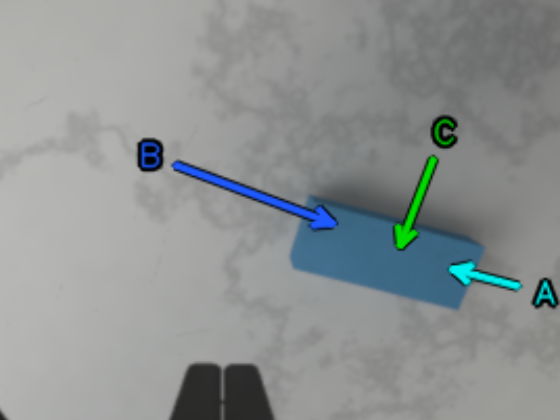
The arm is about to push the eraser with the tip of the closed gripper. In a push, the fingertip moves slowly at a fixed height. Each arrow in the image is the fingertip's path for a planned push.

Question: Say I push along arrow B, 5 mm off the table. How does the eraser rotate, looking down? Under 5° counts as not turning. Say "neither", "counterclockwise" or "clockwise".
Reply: neither
